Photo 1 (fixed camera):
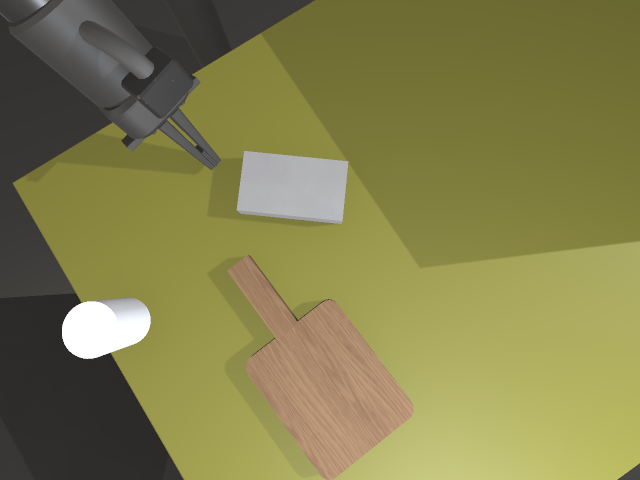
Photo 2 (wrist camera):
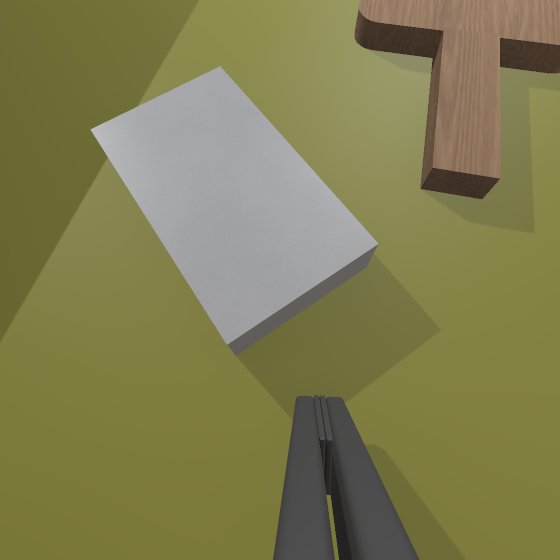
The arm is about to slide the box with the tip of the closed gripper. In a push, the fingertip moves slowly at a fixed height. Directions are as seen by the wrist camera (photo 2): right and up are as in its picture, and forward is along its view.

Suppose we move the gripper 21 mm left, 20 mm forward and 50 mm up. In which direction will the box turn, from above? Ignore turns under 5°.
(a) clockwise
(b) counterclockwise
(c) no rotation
c
